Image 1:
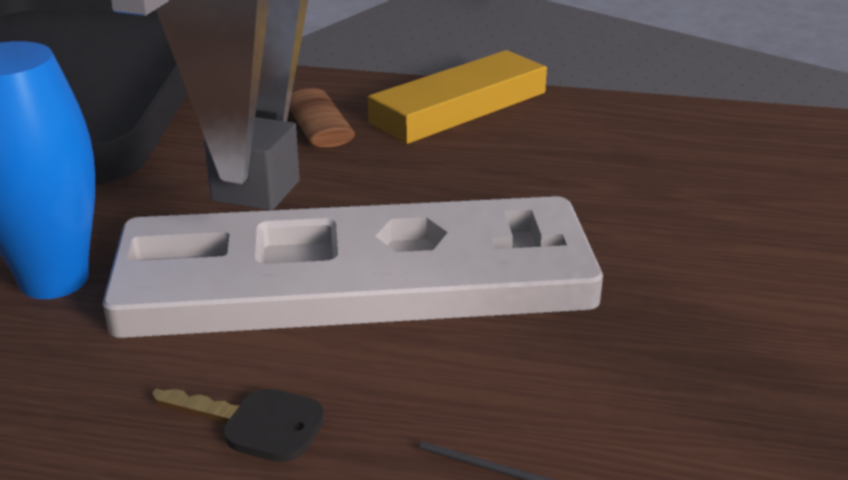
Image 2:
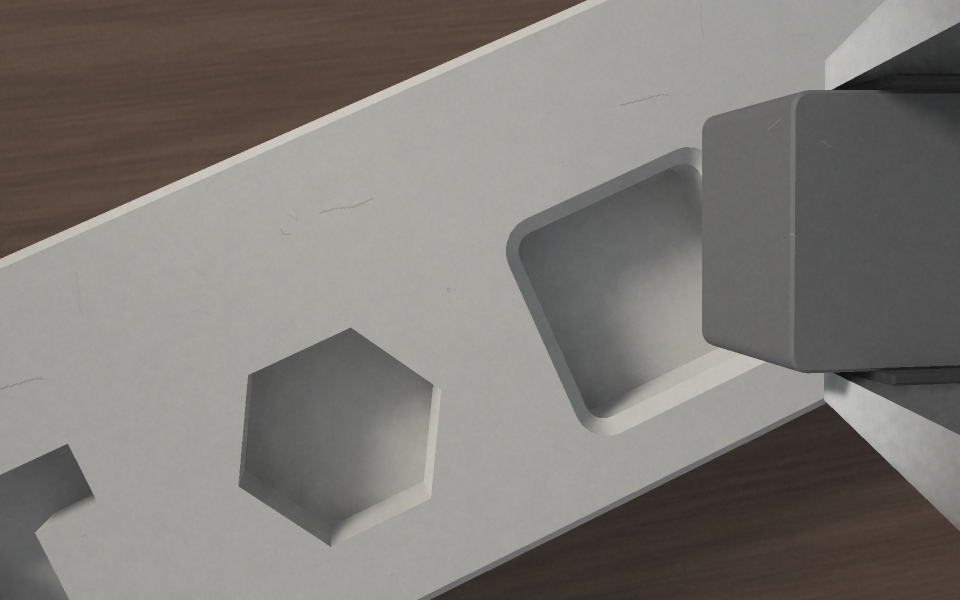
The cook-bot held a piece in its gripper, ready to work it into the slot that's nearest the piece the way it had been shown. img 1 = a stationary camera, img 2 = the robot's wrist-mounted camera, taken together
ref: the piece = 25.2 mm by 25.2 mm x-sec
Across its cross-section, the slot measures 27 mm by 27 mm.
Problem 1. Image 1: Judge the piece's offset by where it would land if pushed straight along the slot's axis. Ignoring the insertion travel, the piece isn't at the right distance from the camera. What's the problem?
It's too close to the camera.

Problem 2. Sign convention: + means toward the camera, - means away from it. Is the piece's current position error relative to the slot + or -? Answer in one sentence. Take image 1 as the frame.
The error is +.

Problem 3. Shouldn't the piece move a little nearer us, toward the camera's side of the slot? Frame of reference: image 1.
No

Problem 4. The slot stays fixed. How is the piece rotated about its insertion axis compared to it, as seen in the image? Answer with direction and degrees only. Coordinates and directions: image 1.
clockwise 24 degrees

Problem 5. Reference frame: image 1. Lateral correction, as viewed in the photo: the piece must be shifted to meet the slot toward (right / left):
Right

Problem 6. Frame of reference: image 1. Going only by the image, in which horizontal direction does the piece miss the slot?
Leftward

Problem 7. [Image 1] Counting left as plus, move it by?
-13.5 mm
